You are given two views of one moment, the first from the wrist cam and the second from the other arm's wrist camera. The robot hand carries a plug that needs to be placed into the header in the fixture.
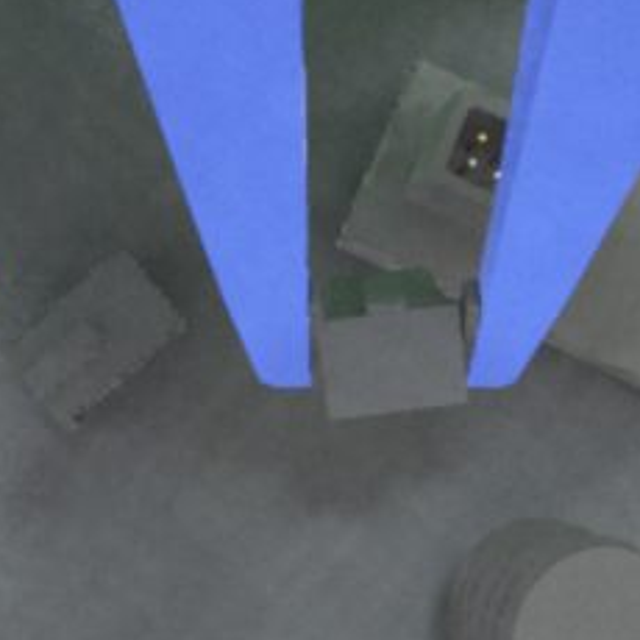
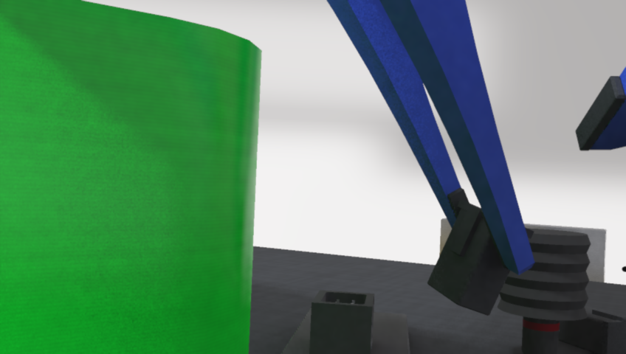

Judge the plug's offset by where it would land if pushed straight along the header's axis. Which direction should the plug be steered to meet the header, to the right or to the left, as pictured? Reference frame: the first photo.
It should be steered to the right.
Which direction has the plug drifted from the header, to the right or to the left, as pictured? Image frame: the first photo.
It has drifted to the left.
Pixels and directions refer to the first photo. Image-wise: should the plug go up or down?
Up
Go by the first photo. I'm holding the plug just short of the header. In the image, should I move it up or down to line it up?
up
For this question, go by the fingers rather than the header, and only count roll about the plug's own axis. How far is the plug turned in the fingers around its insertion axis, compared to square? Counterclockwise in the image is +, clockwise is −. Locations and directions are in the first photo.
8°
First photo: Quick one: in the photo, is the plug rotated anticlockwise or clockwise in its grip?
It's rotated anticlockwise in its grip.
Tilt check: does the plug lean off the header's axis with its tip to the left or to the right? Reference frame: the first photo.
Right
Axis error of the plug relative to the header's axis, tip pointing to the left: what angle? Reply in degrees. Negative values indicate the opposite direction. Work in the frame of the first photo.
-9
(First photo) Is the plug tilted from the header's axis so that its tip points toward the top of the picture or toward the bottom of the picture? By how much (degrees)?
20° up
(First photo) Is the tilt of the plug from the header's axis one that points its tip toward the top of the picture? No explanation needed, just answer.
Yes
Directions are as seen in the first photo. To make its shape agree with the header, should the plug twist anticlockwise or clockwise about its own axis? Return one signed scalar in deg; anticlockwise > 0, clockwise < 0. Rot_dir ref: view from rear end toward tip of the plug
-32
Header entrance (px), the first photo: (502, 158)
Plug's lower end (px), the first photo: (381, 311)
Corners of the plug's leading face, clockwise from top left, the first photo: (323, 278), (430, 265), (438, 344), (334, 357)
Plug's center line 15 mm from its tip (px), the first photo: (388, 343)
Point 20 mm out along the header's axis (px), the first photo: (555, 120)
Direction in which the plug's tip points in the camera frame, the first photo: [0.00, -0.36, 0.93]
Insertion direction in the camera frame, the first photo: [-0.16, -0.03, 0.99]
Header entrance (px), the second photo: (344, 297)
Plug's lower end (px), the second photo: (457, 299)
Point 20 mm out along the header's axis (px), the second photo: (347, 222)
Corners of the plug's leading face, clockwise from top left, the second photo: (425, 282), (457, 294), (490, 316), (457, 305)
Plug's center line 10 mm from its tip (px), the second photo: (474, 262)
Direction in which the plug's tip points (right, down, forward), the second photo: [-0.40, 0.91, 0.06]
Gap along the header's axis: 3.0 mm
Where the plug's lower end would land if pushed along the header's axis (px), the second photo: (456, 311)
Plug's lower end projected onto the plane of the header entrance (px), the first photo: (376, 313)
